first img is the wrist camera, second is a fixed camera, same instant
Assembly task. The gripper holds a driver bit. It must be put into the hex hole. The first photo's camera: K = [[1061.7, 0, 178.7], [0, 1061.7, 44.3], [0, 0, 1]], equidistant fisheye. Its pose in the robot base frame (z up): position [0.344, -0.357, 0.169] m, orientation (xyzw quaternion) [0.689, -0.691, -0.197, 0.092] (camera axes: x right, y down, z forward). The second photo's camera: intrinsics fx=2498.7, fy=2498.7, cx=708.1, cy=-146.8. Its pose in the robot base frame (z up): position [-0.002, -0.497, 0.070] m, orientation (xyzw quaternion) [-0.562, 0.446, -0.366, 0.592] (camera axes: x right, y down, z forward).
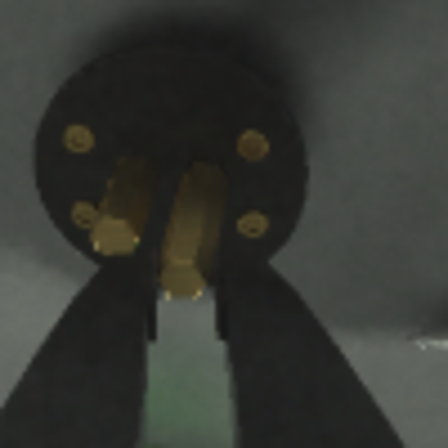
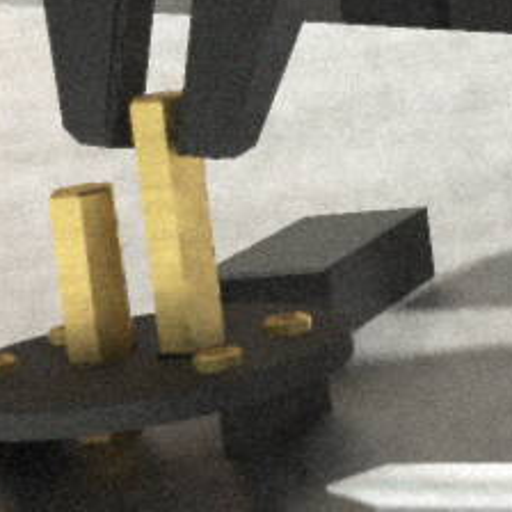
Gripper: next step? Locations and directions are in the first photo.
It's lined up and straight, so guide it straight in.
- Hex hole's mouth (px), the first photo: [206, 180]
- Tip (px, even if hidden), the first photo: [205, 179]
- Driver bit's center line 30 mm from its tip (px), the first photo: [181, 280]
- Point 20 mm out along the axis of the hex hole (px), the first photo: [190, 244]
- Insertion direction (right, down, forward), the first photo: [0.14, -0.40, 0.91]
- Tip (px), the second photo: [194, 348]
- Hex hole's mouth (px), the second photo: [193, 350]
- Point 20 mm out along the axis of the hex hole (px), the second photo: [171, 181]
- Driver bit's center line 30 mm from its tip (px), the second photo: [162, 94]
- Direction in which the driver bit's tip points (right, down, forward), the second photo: [0.12, 0.99, 0.03]
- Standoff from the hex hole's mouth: 0 mm
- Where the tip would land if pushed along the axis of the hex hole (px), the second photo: [194, 349]
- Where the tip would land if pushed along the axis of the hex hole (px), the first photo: [206, 178]
